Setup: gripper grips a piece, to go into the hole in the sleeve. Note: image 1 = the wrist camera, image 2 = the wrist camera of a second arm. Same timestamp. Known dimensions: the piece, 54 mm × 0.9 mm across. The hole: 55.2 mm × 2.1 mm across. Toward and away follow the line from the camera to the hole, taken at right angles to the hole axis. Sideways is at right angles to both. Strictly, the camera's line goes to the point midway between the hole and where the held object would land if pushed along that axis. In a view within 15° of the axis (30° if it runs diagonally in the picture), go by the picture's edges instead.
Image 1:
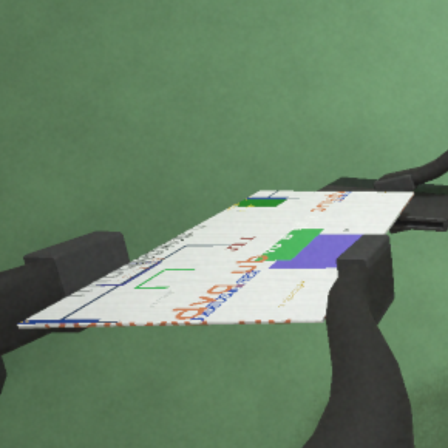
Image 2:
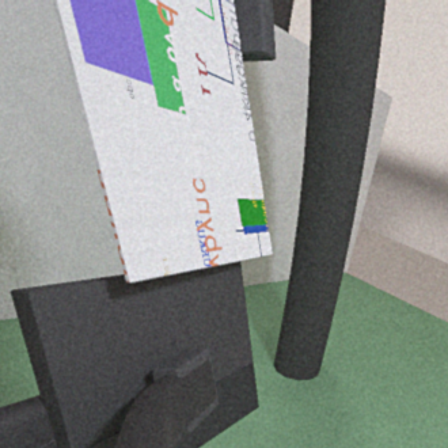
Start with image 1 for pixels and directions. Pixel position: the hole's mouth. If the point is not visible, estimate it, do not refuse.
(368, 220)
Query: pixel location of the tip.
(338, 192)
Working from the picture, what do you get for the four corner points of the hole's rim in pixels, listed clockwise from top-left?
(292, 212), (441, 223), (441, 228), (292, 217)
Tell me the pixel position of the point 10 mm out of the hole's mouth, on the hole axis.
(359, 229)
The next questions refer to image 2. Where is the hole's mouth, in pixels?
(154, 271)
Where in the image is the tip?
(216, 265)
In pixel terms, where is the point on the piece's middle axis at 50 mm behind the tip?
(175, 56)
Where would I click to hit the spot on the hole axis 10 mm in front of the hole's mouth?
(147, 231)
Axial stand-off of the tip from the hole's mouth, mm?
0.7 mm
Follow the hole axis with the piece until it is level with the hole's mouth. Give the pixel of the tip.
(216, 267)
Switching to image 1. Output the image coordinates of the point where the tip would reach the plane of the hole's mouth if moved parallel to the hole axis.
(339, 192)
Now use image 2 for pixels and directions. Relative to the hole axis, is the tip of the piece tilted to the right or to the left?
Right
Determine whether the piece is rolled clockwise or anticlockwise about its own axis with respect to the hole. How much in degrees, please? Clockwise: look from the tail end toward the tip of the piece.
Anticlockwise, 4 deg
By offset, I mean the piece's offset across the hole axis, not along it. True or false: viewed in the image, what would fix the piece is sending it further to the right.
False
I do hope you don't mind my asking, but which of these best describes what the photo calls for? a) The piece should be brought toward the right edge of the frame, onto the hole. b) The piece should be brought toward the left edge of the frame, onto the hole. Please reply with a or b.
b
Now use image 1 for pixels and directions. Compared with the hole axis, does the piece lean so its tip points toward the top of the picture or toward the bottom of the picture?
Up
